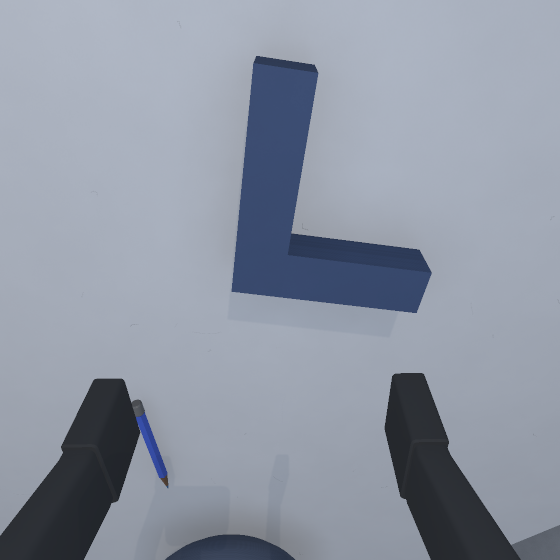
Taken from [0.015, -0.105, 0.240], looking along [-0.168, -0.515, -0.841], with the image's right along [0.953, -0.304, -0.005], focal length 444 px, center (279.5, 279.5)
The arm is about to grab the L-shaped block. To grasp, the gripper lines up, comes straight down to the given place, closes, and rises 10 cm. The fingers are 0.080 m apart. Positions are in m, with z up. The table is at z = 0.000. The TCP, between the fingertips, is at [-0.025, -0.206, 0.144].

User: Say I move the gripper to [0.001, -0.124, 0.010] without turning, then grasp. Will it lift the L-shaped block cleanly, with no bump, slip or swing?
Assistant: Yes
